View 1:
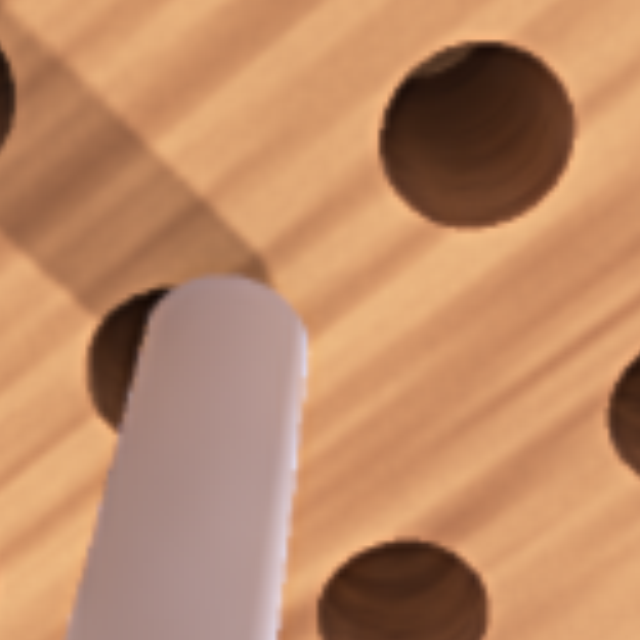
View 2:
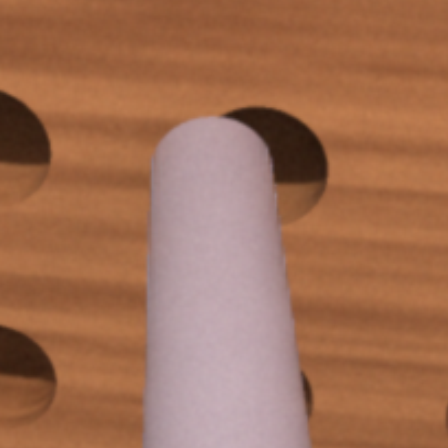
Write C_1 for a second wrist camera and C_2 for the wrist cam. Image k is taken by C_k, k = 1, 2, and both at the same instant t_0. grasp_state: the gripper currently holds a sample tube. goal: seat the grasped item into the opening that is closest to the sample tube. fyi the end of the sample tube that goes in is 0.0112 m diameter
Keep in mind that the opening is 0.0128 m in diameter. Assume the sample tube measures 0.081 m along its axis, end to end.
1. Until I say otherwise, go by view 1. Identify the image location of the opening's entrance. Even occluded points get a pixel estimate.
[175, 371]
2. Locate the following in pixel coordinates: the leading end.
[227, 341]
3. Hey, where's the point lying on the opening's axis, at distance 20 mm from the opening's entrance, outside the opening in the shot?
[174, 512]
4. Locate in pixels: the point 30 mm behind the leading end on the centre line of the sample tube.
[177, 609]
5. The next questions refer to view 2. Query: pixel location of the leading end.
[211, 166]
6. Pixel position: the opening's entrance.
[259, 168]
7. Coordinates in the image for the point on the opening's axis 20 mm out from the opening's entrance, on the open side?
[237, 283]
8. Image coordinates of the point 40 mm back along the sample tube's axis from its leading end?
[226, 442]
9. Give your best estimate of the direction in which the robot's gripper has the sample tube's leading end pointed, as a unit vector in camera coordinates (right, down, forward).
[-0.06, -0.42, 0.90]
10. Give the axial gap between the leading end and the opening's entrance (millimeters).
0.9 mm
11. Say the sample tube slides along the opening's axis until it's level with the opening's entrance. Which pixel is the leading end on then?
[212, 162]
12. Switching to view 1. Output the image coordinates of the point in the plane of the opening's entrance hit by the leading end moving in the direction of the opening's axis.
[227, 336]
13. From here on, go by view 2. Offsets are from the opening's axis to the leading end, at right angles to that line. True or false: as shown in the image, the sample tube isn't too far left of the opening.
False
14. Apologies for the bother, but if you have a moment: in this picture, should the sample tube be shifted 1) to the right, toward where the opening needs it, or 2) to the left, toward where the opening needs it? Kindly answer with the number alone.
1
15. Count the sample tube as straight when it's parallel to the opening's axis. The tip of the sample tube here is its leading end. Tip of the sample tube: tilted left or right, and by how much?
Left by 8°
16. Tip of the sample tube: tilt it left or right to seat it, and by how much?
Right by 8°
